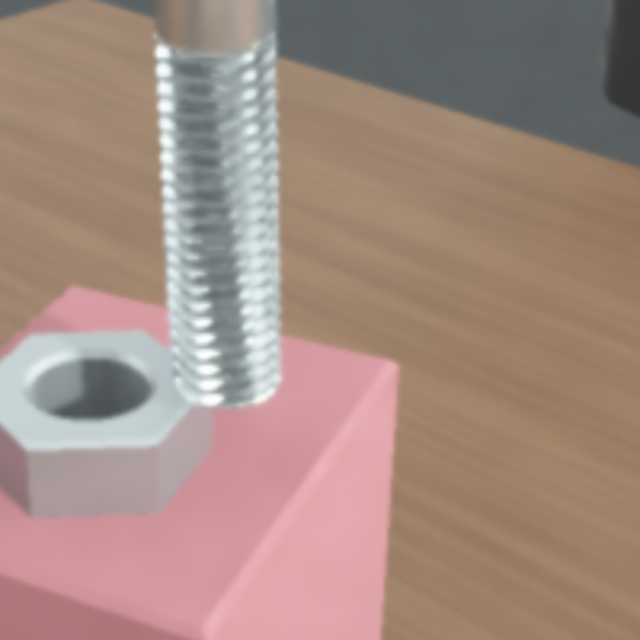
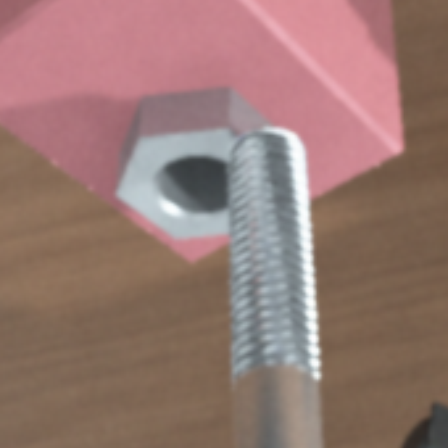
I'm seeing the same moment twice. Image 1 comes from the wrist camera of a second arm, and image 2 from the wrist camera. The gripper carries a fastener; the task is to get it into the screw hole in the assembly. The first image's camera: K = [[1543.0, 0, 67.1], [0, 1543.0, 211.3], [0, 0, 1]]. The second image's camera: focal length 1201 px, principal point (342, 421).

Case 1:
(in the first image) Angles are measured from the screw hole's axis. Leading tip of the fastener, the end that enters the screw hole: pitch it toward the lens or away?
Toward the lens

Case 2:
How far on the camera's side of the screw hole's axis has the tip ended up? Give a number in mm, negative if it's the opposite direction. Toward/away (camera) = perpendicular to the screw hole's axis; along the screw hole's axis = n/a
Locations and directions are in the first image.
3.9

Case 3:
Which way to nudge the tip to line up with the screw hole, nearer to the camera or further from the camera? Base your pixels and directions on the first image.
Further

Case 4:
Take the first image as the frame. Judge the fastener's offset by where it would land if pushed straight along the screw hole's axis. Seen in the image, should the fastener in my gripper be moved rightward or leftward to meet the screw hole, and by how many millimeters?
Leftward, 12.7 mm

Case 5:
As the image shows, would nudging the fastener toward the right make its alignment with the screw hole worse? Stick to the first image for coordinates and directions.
Yes

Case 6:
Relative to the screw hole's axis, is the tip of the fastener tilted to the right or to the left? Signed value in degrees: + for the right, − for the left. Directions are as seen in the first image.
2
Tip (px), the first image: (226, 381)
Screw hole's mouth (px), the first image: (89, 383)
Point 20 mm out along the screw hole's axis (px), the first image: (82, 191)
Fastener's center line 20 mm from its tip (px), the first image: (220, 186)
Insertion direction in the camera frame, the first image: [0.04, 0.90, 0.43]
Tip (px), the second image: (266, 151)
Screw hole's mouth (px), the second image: (200, 189)
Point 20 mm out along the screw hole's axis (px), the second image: (197, 309)
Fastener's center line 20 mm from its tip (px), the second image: (271, 282)
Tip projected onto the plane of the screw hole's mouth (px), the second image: (266, 136)
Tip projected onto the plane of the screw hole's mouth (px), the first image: (226, 405)

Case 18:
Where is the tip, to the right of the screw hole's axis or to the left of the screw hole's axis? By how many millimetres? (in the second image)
8.4 mm right

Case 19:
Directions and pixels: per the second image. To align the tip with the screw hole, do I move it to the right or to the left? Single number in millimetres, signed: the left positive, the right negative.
8.4
